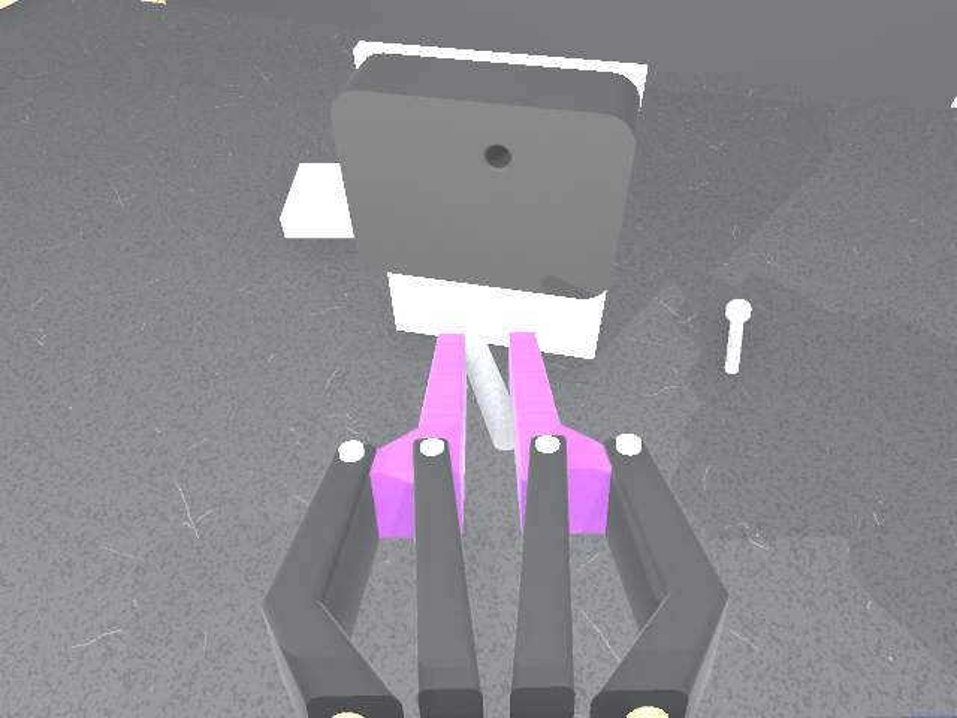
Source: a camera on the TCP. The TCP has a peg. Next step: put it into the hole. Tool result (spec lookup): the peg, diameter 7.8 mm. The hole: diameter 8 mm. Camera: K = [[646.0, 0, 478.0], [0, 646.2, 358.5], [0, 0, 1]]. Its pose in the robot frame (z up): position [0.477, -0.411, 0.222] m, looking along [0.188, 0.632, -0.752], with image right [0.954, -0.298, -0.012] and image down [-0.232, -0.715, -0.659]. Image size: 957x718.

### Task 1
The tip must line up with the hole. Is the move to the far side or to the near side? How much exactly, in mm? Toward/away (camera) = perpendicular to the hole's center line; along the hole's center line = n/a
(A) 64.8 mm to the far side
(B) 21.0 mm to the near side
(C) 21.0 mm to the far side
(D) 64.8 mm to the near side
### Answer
B
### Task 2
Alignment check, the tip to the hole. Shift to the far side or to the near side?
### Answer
Near side
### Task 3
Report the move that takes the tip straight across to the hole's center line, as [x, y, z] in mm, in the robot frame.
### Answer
[3.6, -2.0, 20.7]
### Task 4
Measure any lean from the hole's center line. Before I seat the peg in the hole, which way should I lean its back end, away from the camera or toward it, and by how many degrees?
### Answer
Away from the camera, by 18 degrees.
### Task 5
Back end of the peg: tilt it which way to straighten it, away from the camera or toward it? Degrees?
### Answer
Away from the camera, 18°
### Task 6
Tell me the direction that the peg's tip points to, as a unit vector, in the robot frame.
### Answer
[0.05, 0.99, -0.16]
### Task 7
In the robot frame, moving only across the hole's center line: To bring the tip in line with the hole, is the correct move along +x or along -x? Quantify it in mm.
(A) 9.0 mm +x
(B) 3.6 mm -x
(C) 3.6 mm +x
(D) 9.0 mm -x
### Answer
C
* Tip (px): (453, 301)
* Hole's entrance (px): (497, 158)
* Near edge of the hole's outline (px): (501, 147)
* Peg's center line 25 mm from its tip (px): (474, 352)
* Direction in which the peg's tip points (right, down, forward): [-0.25, -0.61, 0.75]
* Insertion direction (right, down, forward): [0.21, -0.74, 0.64]
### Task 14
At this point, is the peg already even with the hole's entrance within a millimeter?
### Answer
No
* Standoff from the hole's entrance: 45.1 mm
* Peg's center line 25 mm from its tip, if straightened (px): (432, 364)
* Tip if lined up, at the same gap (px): (465, 247)
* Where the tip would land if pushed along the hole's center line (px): (485, 211)
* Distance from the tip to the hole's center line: 21.1 mm
